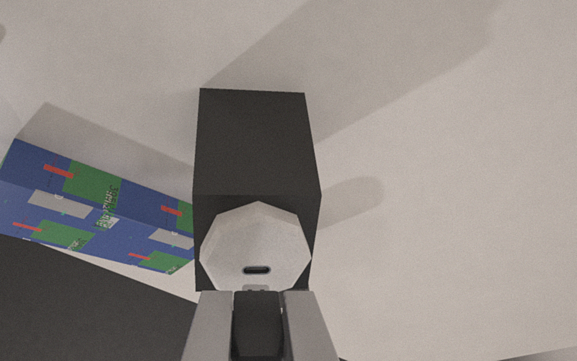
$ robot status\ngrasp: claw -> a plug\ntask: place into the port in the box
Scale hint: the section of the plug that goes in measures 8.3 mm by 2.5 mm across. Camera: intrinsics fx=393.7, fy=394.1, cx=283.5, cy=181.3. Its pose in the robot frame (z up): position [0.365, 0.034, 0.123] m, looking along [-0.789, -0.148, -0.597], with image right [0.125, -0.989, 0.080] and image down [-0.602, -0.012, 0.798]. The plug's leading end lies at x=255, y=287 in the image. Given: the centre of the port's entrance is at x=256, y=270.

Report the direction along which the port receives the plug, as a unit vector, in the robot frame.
[-0.39, 0.00, -0.92]
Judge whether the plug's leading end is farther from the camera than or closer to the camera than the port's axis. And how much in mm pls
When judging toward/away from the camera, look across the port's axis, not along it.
closer, 2 mm
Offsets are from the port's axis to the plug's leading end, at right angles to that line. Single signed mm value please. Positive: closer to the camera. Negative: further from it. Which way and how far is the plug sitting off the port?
2
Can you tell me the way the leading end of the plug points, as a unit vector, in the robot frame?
[-0.54, -0.05, -0.84]
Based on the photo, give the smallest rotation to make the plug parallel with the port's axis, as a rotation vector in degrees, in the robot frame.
[3, -10, -1]
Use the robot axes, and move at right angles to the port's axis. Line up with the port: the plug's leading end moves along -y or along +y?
-y
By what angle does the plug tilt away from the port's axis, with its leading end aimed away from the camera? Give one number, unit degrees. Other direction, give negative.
10
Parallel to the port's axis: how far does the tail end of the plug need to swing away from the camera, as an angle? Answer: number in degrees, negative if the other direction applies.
10
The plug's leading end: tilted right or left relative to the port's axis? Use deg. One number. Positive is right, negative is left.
2
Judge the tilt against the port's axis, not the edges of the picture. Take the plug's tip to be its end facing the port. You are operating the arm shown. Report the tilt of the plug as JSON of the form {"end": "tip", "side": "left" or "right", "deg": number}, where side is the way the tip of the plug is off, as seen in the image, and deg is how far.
{"end": "tip", "side": "right", "deg": 2}
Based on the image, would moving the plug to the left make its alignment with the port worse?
Yes
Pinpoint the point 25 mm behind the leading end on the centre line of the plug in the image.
x=257, y=347
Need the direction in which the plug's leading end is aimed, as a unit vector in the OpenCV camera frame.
[-0.08, -0.34, 0.94]
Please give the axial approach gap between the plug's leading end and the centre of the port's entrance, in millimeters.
10 mm
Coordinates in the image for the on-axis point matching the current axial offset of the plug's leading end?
x=258, y=292
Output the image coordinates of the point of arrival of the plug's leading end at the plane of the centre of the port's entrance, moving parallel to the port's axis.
x=253, y=265
